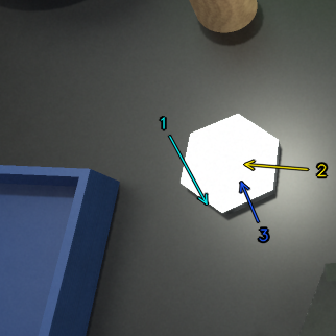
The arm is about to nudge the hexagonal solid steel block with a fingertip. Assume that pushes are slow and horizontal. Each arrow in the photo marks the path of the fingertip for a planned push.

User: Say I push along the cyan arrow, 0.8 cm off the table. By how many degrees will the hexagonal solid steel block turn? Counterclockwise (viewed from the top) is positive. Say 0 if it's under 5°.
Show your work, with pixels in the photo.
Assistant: The push goes from (169, 136) to (206, 203).
In the photo, it goes mostly down.
The center of mass is at (232, 163).
The push's line passes left of the center of mass.
Pushing down, left of the center of mass, turns it counterclockwise.
Answer: 30
